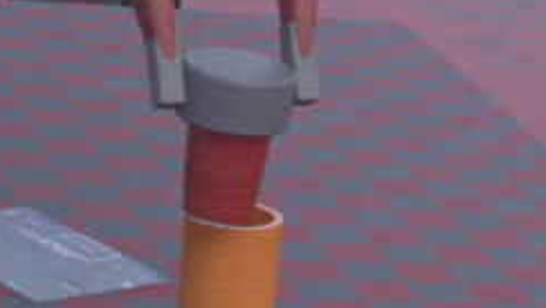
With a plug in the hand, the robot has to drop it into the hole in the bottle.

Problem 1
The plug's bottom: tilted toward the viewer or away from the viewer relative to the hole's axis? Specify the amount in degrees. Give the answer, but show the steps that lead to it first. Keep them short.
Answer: If it were straight, the plug would be seen about 73° from end-on
It's seen about 71° from end-on
Its back end leans 73 - 71 = 2° toward the viewer, so its bottom points away from the viewer
Final answer: away, 2°
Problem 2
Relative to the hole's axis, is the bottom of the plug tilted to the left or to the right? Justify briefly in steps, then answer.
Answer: Bottom at (217, 211)
30 mm back along its center line: (235, 93)
If it were straight, that would be at (228, 91)
The difference has a component of 6.7 px to the right
At about 4.27 px/mm, that's 6.7 / 4.27 = 1.6 mm
Its back end leans asin(1.6 / 30) = 3° that way, so its bottom points to the left
Final answer: left
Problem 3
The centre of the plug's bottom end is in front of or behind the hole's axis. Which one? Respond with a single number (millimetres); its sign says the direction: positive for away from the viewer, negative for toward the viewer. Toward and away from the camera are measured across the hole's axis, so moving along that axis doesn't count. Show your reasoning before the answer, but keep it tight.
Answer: Bottom at (217, 211), hole at (234, 214)
Gap along the axis ≈ 3.3 mm
Pushed straight in, it lands at (216, 225)
Its miss has a component of 12.5 px toward the viewer
Scale that way ≈ 1.22 px/mm
Offset = 12.5 / 1.22 = 10.2 mm
Final answer: -10.2
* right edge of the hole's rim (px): (275, 218)
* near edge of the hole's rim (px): (233, 226)
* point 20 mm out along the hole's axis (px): (241, 135)
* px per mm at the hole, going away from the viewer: 1.2
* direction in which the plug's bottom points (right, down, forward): [-0.18, 0.91, 0.36]
